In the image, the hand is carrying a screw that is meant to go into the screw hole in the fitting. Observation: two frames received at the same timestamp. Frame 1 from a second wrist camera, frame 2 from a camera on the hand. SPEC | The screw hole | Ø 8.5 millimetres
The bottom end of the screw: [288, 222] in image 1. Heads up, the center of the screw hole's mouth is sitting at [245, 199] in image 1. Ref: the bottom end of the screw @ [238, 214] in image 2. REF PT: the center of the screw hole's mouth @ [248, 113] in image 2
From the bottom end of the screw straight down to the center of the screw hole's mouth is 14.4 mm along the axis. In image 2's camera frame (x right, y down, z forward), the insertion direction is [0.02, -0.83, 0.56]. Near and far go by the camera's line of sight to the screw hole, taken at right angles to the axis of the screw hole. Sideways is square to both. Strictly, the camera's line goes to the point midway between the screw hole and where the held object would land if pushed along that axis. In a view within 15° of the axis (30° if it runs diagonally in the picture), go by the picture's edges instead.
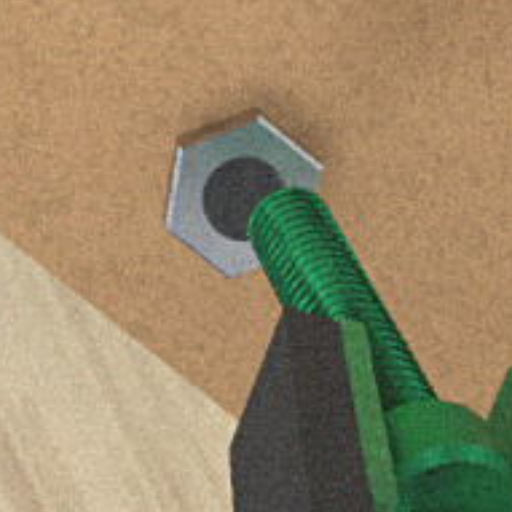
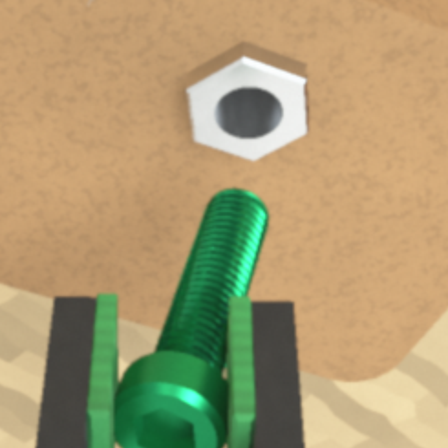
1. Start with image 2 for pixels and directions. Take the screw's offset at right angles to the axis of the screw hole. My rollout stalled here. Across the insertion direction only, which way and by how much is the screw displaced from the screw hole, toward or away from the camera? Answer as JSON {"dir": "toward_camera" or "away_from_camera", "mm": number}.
{"dir": "away_from_camera", "mm": 3}
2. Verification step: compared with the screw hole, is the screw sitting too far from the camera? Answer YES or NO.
YES
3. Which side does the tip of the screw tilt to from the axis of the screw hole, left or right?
Right
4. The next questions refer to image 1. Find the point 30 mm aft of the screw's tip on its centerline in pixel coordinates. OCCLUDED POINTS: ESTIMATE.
[401, 436]
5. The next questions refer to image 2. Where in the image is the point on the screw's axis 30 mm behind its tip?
[185, 373]
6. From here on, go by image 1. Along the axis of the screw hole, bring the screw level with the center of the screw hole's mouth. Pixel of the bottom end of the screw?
[265, 175]
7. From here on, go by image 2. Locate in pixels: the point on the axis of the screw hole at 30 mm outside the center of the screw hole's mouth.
[251, 298]
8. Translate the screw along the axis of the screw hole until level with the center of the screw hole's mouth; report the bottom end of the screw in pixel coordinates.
[237, 130]
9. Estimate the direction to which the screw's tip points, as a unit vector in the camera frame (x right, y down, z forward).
[0.22, -0.68, 0.70]
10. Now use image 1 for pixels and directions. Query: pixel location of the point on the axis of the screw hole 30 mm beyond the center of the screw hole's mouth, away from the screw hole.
[292, 311]
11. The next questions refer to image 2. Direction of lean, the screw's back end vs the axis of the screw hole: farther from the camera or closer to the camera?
Closer
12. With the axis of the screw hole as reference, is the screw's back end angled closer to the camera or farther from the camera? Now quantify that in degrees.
Closer, 12°
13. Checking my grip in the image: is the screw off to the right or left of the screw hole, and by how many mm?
Left, 1 mm
